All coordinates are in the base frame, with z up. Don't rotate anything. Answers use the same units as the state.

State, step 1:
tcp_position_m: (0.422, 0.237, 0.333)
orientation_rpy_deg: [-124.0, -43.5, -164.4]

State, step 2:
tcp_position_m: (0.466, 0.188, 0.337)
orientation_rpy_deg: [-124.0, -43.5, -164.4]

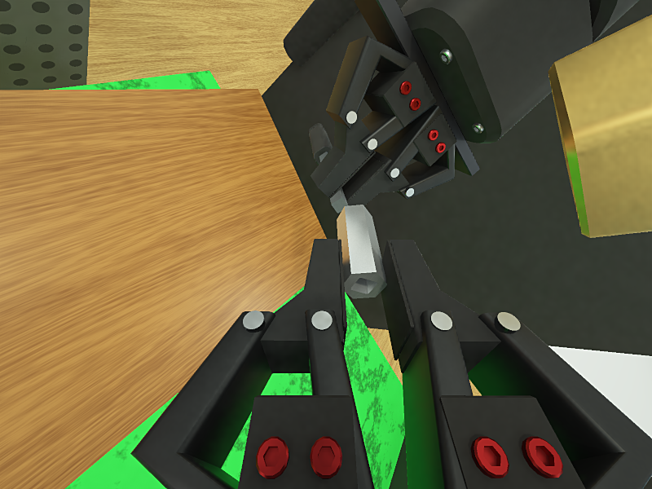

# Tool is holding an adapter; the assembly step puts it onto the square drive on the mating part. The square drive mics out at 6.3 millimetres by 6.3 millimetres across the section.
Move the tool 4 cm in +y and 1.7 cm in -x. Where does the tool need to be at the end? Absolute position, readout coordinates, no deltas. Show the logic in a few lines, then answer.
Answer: Now at (0.466, 0.188, 0.337)
Move by (-0.017, 0.040, 0.000)
x: 0.466 - 0.017 = 0.449
y: 0.188 + 0.040 = 0.228
z: 0.337 + 0.000 = 0.337
So: (0.449, 0.228, 0.337)
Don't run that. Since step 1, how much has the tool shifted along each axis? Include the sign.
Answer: (0.044, -0.049, 0.004)
